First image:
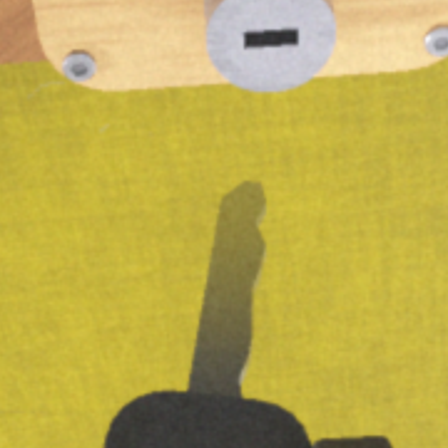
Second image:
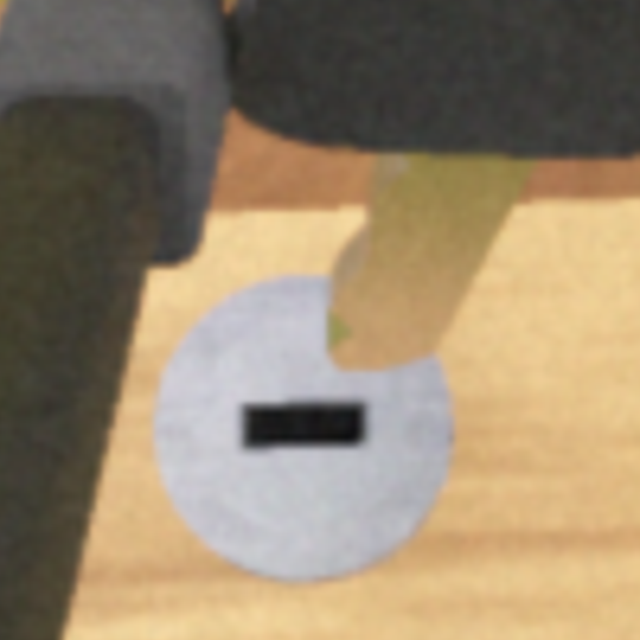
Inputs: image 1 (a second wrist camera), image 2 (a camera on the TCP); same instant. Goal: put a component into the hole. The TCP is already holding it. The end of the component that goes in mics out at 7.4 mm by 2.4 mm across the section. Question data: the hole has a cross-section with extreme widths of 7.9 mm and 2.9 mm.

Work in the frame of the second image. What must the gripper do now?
Tilt the component's tail end 10° to the left and 14° toward the bottom of the picture, pivoting on its leading end. Shift the component 4.1 mm to the left and 1.7 mm toward the bottom of the picture. Then push it straight in.
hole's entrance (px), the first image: x=271, y=38
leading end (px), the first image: x=252, y=187
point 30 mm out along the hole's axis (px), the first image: x=284, y=173
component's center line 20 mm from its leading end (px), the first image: x=230, y=318
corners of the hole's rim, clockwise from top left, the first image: x=243, y=31, x=298, y=27, x=298, y=45, x=243, y=48
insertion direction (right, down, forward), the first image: [-0.01, -0.77, 0.64]
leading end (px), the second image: x=358, y=350
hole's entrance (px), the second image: x=303, y=424
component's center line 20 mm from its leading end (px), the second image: x=422, y=215
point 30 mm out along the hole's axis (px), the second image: x=283, y=382
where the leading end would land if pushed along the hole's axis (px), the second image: x=369, y=397
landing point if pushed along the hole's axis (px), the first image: x=242, y=49
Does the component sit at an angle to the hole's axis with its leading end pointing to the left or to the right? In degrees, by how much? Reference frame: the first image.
11° right
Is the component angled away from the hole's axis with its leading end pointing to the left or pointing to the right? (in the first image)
right
